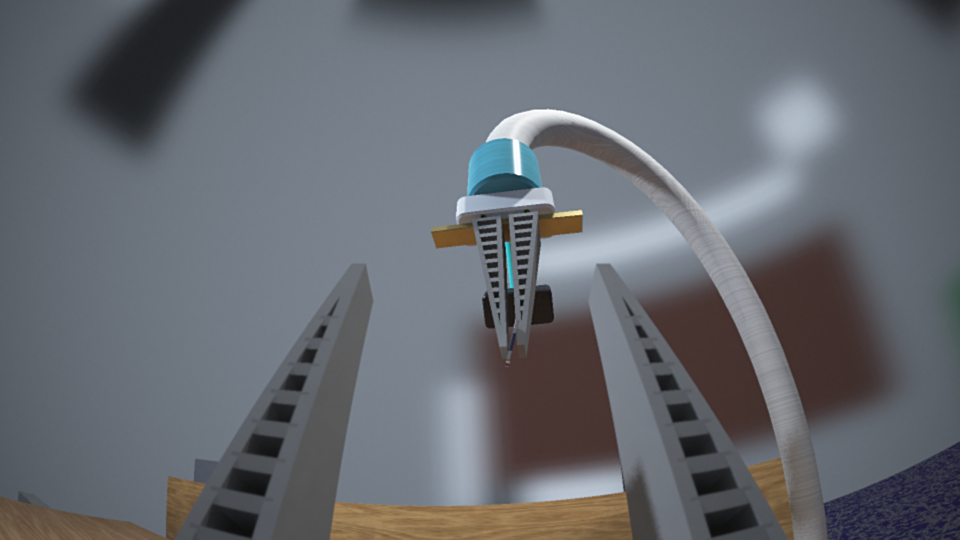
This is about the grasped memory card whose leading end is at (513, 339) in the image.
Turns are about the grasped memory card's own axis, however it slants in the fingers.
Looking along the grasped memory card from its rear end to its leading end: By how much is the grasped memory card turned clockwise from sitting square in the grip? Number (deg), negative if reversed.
-17
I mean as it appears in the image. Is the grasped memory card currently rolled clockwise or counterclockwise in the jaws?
clockwise
